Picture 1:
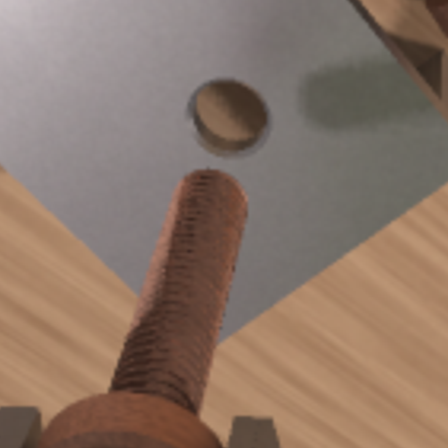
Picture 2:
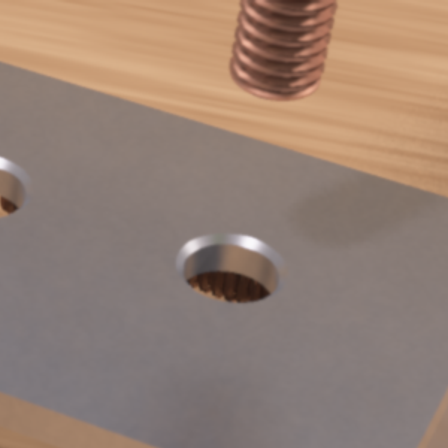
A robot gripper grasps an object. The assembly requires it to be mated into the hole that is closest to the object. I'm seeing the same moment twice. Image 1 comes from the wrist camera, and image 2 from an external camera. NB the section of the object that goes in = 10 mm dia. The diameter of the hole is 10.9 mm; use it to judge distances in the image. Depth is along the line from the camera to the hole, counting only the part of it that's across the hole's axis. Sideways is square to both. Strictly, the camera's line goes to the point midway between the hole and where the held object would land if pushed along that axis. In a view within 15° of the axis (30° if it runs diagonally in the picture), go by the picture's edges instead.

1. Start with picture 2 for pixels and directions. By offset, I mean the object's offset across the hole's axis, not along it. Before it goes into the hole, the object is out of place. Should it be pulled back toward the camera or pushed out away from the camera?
Pulled back
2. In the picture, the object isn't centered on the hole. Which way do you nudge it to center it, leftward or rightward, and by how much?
Leftward, 1.0 mm
